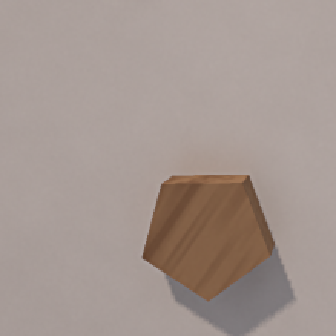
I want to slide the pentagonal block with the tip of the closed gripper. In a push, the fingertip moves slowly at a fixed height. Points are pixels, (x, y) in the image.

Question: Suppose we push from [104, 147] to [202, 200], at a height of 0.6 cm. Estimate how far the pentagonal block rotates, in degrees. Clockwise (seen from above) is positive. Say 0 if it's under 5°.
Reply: 18
